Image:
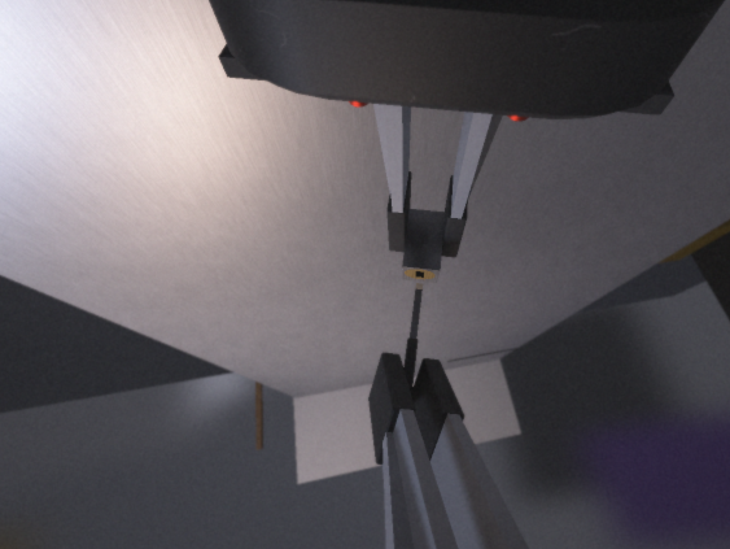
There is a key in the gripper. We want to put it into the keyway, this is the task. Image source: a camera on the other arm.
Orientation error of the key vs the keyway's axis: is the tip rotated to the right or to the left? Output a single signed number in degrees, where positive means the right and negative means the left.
+1
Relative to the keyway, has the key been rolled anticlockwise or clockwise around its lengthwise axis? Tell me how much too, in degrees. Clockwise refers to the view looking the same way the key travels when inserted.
Can't tell exactly from this view: probably between 23° clockwise and 13° anticlockwise. A closer look or another angle would help.
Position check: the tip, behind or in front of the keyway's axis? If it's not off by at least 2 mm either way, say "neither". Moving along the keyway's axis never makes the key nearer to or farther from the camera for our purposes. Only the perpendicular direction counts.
In front
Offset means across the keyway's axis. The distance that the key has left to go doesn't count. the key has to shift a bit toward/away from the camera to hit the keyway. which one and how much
away, 4.4 mm
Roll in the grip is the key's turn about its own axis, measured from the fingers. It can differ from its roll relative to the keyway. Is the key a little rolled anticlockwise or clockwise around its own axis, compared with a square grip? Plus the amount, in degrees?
Can't tell exactly from this view: somewhere between 3° clockwise and 33° anticlockwise. I'd look again from closer, or from another side.
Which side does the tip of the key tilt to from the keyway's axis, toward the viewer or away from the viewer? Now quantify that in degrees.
Toward, 1°
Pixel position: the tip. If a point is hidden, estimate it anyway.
(419, 284)
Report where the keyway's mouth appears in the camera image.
(419, 274)
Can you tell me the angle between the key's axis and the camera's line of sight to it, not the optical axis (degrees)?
74°
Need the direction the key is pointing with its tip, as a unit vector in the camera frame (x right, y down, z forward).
[0.12, -0.93, 0.34]
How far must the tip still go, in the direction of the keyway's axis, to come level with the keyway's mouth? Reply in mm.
5.5 mm
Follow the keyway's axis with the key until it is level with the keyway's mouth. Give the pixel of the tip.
(421, 270)
